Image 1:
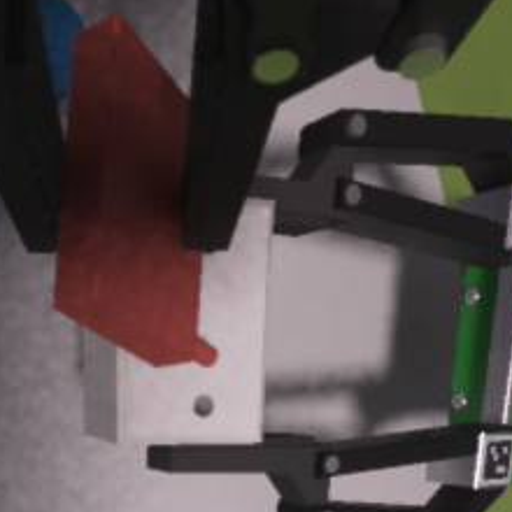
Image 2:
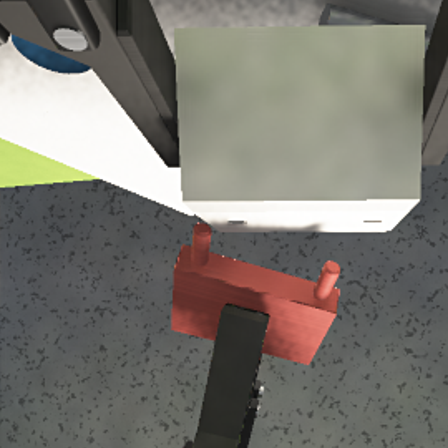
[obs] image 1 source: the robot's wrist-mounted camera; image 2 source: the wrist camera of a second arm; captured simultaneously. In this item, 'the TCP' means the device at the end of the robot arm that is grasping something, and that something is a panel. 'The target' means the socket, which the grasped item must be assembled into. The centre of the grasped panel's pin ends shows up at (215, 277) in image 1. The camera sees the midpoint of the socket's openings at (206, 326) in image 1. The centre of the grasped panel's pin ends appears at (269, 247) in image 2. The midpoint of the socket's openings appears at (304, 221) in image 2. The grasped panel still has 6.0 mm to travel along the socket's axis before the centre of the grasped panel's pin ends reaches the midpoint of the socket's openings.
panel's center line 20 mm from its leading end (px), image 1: (161, 229)
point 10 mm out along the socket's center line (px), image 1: (225, 322)
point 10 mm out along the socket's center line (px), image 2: (305, 264)
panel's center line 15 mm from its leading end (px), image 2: (258, 285)
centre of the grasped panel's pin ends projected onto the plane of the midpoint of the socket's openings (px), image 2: (269, 222)
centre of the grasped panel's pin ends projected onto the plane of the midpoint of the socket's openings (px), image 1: (204, 281)
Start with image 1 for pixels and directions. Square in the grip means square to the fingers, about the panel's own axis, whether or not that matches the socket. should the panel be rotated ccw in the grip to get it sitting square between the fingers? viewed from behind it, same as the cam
yes
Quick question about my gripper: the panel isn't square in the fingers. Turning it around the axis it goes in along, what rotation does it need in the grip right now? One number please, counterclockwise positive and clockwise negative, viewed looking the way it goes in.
4.8°
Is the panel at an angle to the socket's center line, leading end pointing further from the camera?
yes
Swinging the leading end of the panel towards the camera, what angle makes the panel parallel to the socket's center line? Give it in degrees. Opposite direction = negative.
48.9
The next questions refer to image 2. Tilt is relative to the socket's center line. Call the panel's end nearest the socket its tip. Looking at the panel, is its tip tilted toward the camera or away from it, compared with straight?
toward
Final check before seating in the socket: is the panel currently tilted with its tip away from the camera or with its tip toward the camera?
It is tilted with its tip 53.7° toward the camera.
